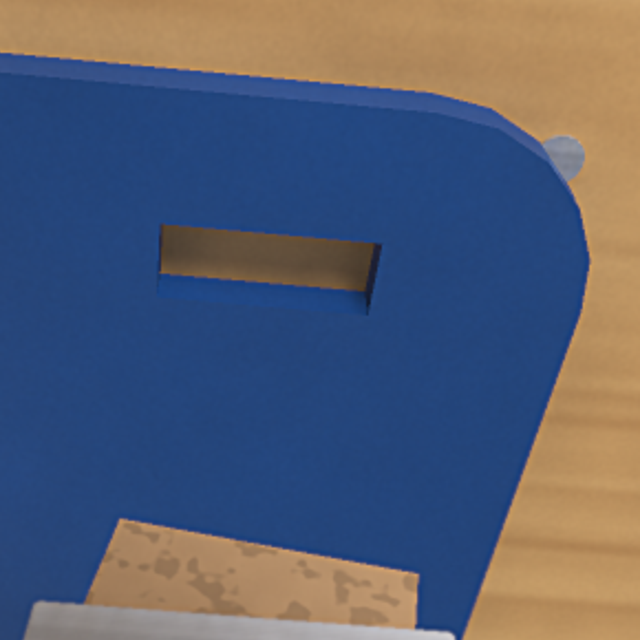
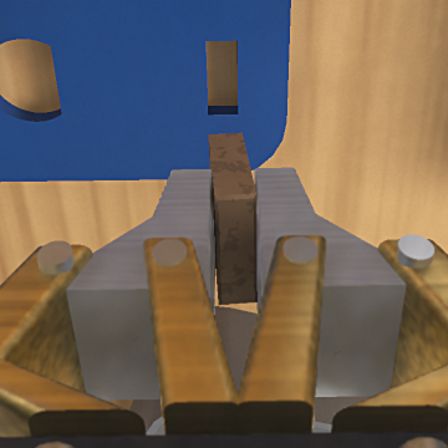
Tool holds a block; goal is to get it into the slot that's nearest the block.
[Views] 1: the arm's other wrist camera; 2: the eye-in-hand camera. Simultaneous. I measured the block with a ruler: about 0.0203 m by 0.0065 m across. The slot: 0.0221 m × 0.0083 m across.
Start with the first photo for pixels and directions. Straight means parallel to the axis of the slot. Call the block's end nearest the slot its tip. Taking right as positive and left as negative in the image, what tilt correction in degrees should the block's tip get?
-9°
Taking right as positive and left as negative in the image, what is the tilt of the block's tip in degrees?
9°
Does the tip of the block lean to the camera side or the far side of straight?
It leans to the far side, by 5°.
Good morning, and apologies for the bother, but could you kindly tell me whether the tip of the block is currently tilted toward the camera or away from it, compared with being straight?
Away
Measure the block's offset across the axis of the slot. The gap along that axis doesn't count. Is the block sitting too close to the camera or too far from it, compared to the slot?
Too close
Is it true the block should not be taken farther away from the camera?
No
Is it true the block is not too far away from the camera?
Yes
